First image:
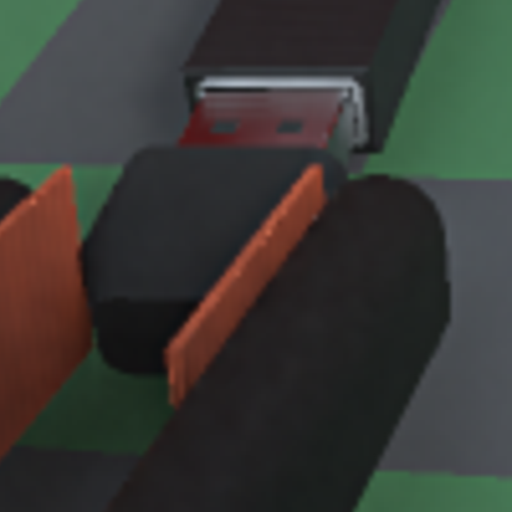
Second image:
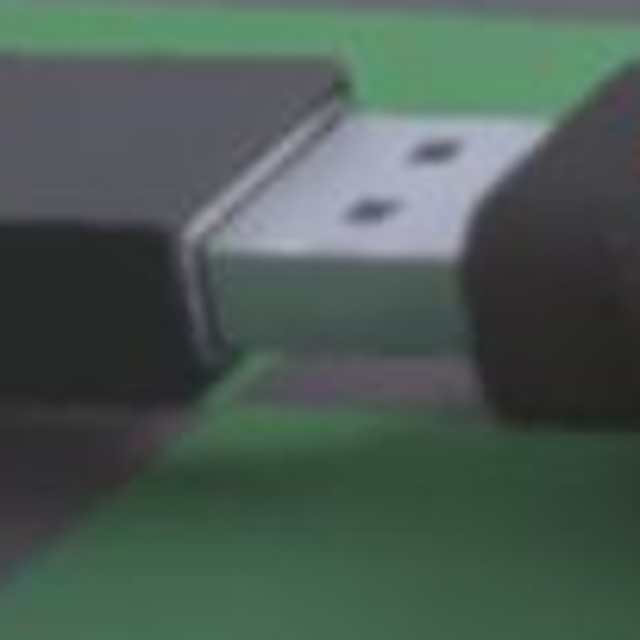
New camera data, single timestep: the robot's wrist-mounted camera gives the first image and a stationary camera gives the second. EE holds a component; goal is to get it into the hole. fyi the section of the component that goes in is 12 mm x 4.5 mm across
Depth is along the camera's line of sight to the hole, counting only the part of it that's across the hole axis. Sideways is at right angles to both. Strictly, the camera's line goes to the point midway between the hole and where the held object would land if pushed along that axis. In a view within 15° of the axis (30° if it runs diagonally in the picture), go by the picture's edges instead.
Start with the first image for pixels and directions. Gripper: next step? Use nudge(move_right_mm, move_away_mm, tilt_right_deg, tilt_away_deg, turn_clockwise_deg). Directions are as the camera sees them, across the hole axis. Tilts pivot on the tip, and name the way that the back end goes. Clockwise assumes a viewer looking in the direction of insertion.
nudge(0.0, 0.0, 0, 0, 0)
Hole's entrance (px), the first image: (280, 113)
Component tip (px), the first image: (280, 114)
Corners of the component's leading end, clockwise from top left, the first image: (203, 89), (350, 88), (357, 139), (212, 139)
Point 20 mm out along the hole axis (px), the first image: (216, 255)
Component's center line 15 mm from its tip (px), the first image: (231, 218)
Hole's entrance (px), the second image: (276, 231)
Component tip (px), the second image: (281, 231)
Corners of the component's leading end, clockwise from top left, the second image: (195, 244), (344, 113), (363, 218), (215, 353)
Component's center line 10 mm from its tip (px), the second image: (516, 238)
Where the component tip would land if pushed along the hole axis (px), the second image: (276, 231)
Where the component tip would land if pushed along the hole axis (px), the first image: (280, 113)
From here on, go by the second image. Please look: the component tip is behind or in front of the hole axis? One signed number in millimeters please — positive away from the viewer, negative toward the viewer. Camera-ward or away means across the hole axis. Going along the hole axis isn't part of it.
0.0
